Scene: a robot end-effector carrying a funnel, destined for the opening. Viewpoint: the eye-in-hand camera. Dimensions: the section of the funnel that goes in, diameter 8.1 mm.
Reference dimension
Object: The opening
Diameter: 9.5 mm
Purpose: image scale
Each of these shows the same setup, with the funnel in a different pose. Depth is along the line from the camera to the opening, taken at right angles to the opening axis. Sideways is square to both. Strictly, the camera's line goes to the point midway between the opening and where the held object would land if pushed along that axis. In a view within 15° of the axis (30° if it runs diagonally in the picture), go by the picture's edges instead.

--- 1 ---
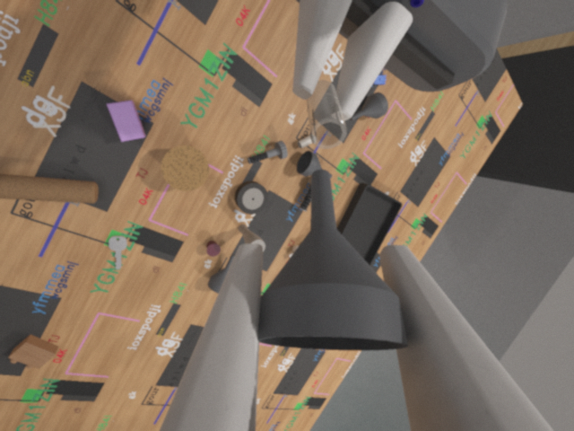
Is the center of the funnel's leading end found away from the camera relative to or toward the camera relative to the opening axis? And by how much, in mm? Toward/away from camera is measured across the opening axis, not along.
Away, 7.8 mm
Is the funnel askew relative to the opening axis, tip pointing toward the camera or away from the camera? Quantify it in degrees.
Toward, 8°
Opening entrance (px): (328, 134)
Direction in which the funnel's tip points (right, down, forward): [0.05, -0.86, 0.51]

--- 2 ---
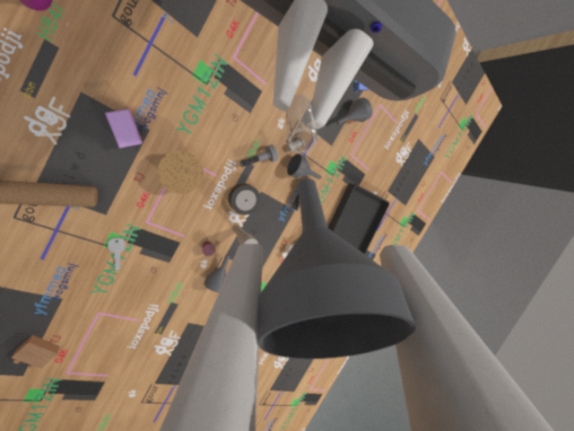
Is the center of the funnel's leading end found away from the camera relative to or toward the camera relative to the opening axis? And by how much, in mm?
Away, 2.1 mm
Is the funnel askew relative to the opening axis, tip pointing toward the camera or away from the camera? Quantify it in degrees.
0°
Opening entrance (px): (302, 141)
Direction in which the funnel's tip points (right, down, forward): [-0.05, -0.75, 0.66]

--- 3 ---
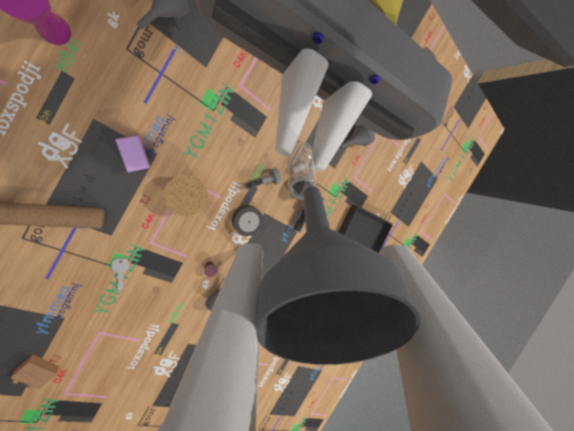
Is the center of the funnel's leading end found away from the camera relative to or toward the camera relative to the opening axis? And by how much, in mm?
Toward, 8.6 mm
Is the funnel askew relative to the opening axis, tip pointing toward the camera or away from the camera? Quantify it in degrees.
Away, 6°
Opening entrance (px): (302, 189)
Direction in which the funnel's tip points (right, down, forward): [0.00, -0.65, 0.76]

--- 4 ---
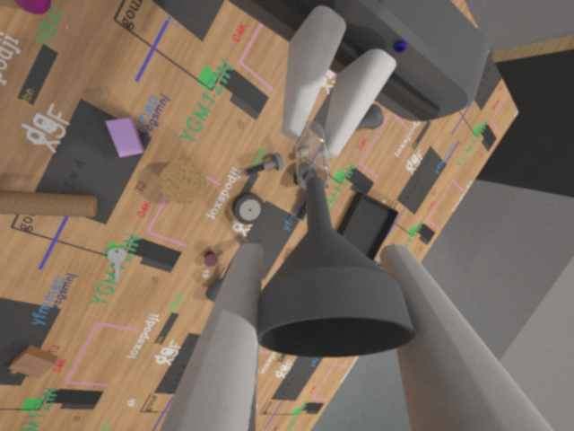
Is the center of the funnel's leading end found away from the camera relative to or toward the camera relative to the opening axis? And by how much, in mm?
0.0 mm
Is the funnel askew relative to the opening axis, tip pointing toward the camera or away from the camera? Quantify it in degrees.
0°
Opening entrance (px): (314, 178)
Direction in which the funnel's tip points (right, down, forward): [0.01, -0.77, 0.64]

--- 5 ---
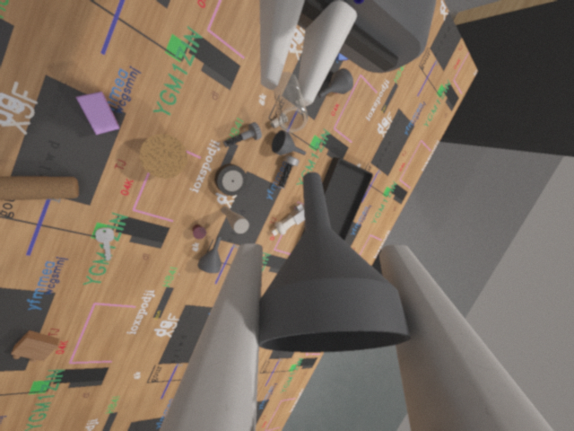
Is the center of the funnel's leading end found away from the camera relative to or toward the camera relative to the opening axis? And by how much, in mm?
Away, 0.8 mm
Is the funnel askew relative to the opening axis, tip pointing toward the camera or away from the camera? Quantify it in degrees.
0°
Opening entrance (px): (293, 120)
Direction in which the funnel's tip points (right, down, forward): [-0.02, -0.83, 0.56]

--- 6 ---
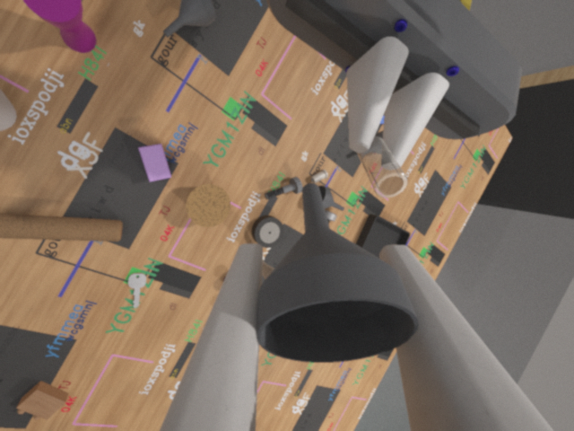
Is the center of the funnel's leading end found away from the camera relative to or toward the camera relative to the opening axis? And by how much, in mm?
Toward, 16.4 mm
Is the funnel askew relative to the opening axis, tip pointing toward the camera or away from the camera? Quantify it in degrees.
0°
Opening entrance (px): (391, 186)
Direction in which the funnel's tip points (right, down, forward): [-0.02, -0.69, 0.72]

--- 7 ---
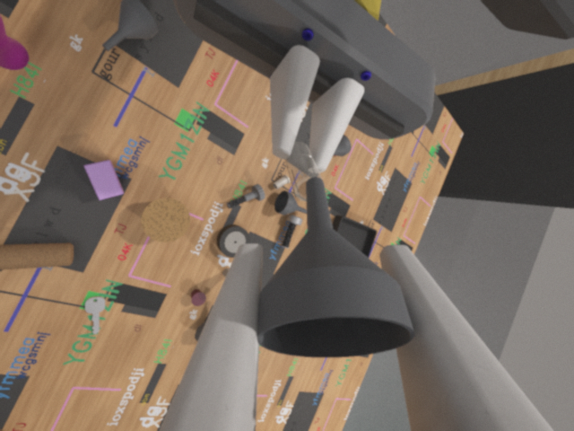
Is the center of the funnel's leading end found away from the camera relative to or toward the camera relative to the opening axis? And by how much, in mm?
Toward, 6.9 mm
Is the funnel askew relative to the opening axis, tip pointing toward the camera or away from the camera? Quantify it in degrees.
Toward, 5°
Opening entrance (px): (309, 189)
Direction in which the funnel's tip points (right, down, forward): [0.01, -0.77, 0.64]

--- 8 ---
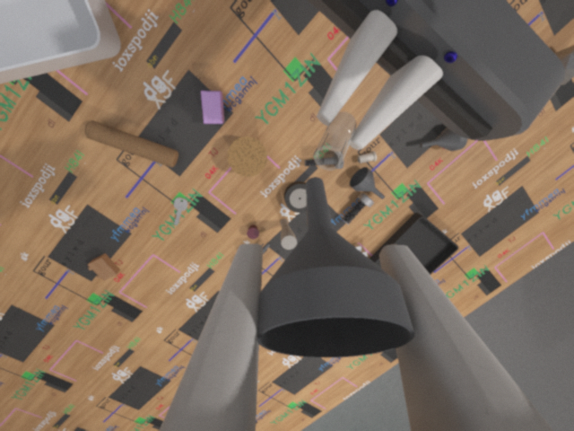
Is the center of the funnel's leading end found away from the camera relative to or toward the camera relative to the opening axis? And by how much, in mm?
Toward, 4.0 mm
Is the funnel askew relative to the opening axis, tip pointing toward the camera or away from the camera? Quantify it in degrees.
Away, 5°
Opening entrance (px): (327, 158)
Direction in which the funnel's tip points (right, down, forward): [0.01, -0.77, 0.64]
